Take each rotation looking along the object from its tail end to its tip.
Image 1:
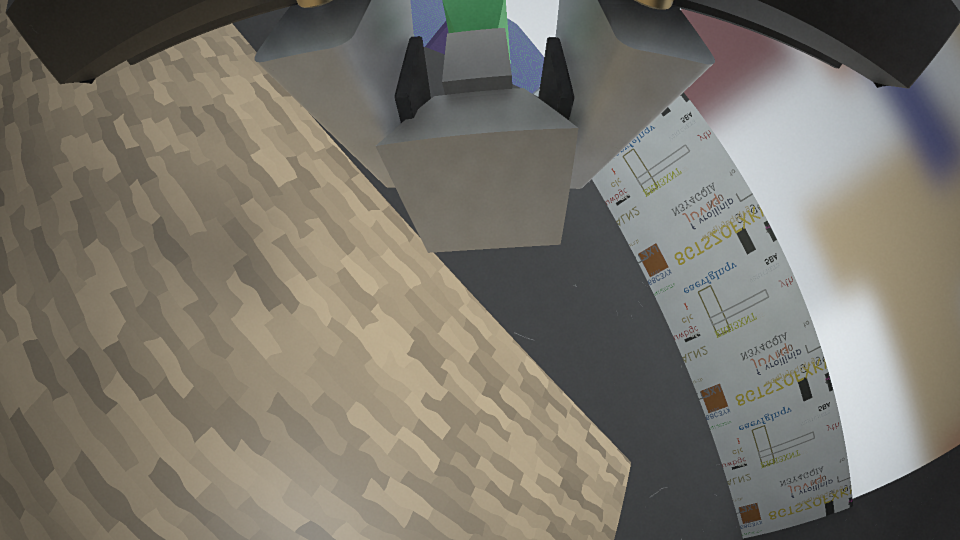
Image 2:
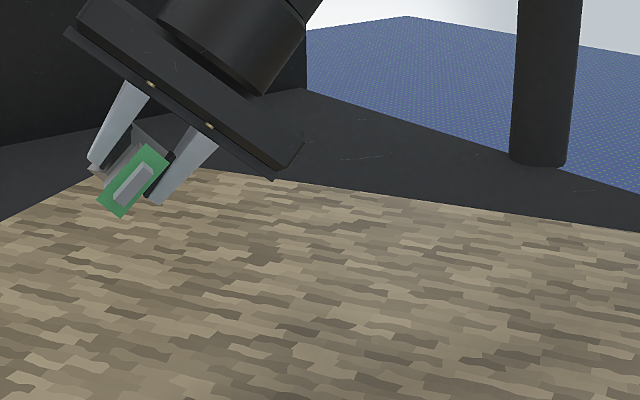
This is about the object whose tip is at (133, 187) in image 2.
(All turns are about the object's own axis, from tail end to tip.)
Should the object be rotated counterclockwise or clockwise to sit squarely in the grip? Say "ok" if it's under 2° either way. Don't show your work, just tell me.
clockwise
